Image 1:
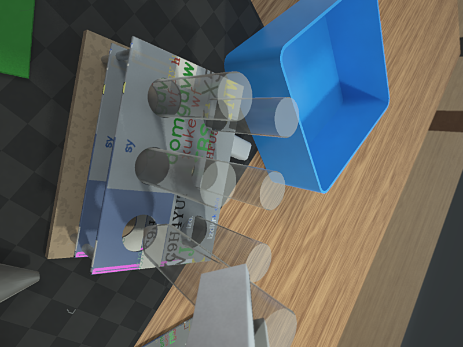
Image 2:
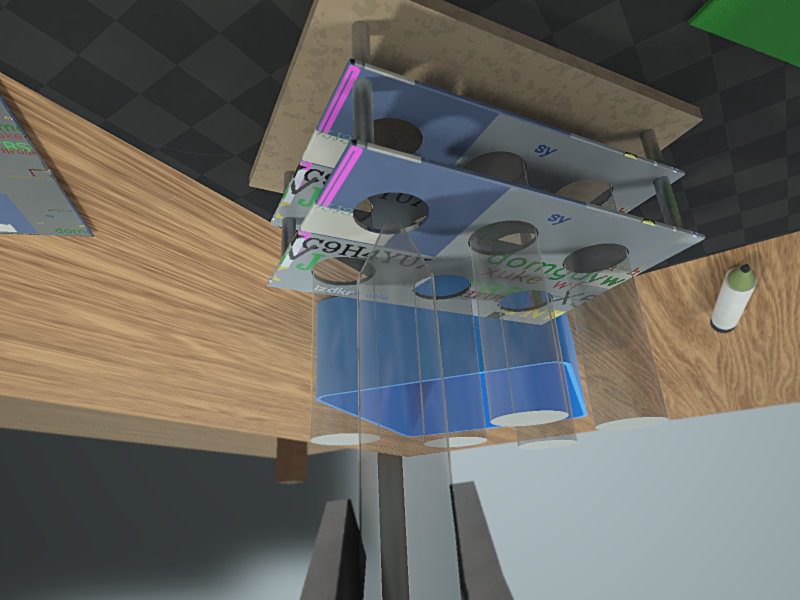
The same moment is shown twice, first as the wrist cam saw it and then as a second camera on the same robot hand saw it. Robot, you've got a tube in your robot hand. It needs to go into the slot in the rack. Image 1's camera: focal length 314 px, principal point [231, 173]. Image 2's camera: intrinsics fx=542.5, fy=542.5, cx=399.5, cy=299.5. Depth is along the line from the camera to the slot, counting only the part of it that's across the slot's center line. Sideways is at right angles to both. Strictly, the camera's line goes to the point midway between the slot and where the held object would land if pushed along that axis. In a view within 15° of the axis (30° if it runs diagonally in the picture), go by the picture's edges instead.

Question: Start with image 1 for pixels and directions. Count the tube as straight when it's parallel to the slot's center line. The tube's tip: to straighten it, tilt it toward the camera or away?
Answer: Toward, by 3.9°.
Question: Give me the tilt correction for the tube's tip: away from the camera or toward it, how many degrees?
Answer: Toward the camera, 3.9°
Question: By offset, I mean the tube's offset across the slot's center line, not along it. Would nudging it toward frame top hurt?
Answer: Yes
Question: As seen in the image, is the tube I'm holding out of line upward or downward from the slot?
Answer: upward
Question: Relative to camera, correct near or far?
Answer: Near
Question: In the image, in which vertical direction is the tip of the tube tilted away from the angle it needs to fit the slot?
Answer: Up
